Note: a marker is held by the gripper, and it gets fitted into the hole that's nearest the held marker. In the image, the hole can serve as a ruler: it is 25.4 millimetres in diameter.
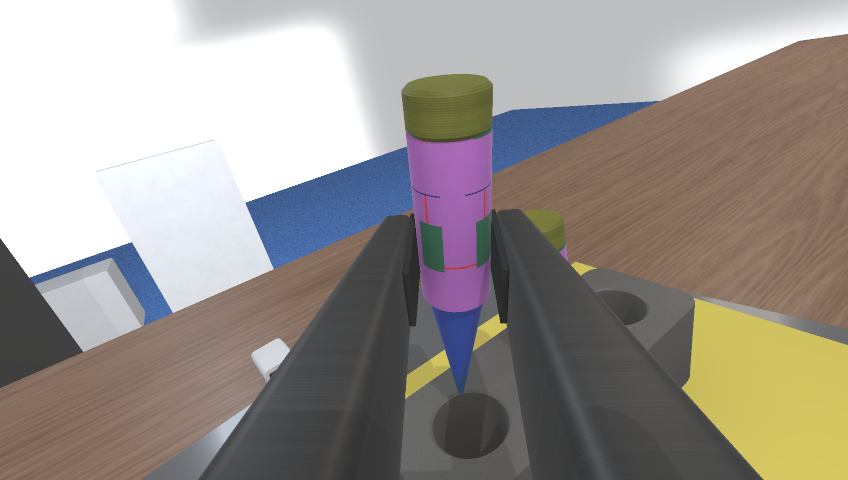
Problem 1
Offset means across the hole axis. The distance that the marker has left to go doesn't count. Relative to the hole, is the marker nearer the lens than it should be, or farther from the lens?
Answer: Farther

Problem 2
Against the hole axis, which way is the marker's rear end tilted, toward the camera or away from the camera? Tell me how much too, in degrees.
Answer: toward, 9°

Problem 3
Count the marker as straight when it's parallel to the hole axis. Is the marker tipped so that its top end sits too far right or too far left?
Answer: right

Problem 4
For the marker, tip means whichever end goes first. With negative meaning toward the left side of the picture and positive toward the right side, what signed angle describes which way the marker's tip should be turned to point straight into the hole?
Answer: +7°

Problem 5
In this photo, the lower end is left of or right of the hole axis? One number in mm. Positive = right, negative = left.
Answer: -0.5

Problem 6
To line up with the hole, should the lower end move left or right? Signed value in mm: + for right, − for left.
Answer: 0.5

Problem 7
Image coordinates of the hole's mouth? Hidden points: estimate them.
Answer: [469, 421]

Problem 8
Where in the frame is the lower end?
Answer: [460, 391]

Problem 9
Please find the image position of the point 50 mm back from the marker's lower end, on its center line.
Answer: [454, 264]

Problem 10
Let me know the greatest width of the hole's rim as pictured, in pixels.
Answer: 77 px

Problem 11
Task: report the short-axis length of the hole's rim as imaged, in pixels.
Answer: 65 px

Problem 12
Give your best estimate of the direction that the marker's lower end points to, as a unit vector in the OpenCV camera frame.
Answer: [0.08, 0.84, 0.53]

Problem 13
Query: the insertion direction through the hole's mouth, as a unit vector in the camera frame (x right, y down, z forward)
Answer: [0.22, 0.89, 0.40]

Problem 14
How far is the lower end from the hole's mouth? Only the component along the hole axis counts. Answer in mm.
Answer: 12.1 mm

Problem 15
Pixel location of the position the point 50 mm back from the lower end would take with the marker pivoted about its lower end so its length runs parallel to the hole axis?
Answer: [427, 253]

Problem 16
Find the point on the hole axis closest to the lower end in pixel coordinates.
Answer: [463, 394]

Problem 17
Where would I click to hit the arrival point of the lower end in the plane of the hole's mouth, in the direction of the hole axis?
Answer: [467, 418]
